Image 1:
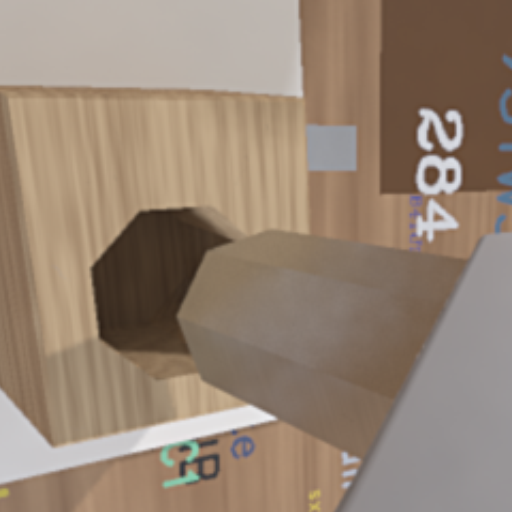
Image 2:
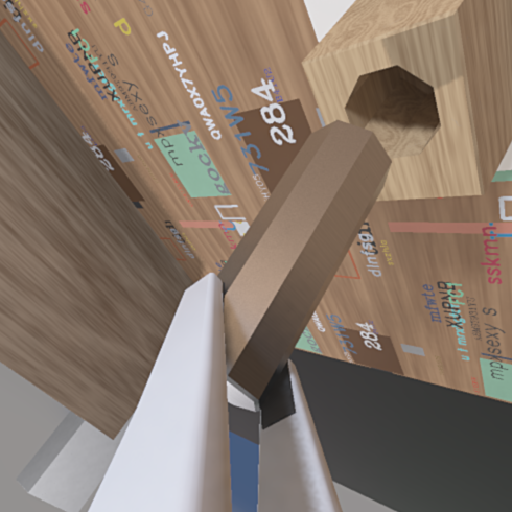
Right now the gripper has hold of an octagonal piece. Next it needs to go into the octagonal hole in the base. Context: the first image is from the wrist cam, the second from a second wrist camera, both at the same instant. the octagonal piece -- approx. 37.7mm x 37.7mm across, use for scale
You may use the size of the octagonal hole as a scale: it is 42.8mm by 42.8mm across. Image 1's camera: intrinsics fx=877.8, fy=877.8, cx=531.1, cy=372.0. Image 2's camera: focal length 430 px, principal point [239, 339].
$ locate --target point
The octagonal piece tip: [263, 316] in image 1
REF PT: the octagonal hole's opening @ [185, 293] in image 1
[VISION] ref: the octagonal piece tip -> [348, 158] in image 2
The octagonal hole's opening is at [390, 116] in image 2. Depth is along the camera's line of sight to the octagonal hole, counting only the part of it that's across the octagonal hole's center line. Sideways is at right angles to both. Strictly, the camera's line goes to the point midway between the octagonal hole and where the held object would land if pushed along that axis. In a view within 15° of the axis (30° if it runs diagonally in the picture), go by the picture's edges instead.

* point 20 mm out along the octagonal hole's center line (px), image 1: [217, 309]
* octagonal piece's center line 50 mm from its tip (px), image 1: [379, 353]
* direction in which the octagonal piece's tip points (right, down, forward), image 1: [-0.66, -0.19, 0.72]
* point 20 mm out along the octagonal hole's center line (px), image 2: [372, 143]
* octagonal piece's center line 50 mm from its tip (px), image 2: [298, 242]
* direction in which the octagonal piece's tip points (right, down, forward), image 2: [0.49, -0.82, 0.30]
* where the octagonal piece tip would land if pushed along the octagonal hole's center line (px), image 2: [377, 118]
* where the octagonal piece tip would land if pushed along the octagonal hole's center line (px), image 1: [210, 291]

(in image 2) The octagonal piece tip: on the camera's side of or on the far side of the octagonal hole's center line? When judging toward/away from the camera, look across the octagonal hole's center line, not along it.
far side

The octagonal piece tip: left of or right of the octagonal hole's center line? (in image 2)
left

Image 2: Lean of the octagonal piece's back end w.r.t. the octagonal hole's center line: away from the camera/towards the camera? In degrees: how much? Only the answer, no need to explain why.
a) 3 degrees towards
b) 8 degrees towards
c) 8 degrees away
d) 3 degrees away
d

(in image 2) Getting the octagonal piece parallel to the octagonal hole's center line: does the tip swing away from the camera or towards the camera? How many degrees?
away, 3 degrees

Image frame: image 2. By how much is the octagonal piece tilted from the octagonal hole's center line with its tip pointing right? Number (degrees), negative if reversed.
-3

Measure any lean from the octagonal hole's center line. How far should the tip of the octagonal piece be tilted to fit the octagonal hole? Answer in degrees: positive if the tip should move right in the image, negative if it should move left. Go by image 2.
+3°
